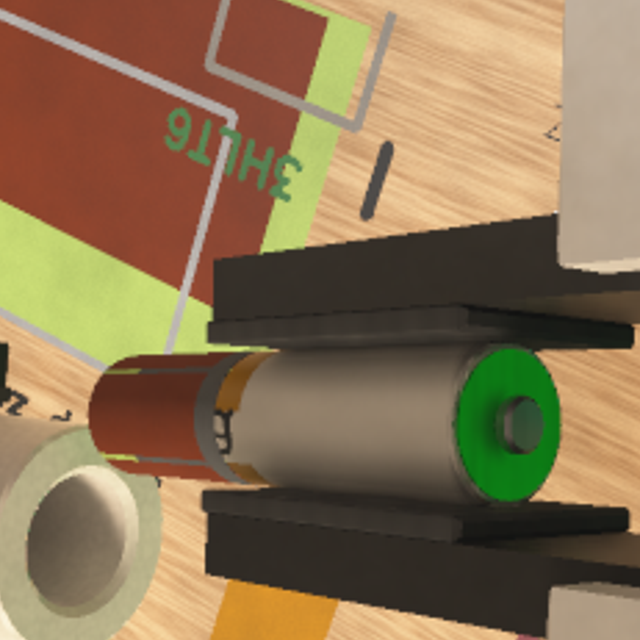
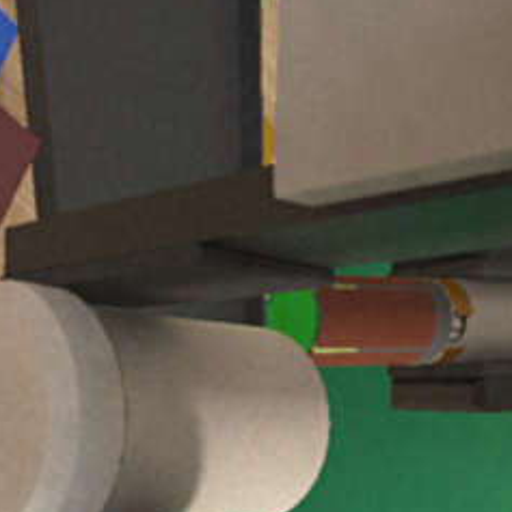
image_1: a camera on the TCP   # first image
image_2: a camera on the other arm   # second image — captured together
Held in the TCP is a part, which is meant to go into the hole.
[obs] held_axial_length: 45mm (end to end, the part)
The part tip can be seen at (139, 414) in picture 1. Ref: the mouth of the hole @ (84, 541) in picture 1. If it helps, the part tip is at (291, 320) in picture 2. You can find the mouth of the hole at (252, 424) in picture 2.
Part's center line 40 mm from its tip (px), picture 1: (465, 423)
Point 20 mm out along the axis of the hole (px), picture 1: (258, 574)
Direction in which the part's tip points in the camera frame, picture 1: [-0.68, -0.01, 0.74]
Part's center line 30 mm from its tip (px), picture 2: (488, 321)
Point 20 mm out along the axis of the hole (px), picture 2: (361, 426)
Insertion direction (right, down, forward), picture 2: [-0.76, -0.01, -0.65]
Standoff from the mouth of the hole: 5.7 mm
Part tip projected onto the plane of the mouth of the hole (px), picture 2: (258, 315)
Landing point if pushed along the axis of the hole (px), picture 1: (92, 409)
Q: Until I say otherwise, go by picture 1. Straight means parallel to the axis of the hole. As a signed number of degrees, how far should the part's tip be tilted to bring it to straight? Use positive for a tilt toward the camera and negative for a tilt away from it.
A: +16°
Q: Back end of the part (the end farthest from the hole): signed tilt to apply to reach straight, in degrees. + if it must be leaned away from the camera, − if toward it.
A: 16°
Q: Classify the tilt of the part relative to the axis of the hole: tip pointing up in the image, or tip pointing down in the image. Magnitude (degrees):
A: Down, 1°
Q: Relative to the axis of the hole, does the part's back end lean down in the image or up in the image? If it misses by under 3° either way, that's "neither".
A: neither
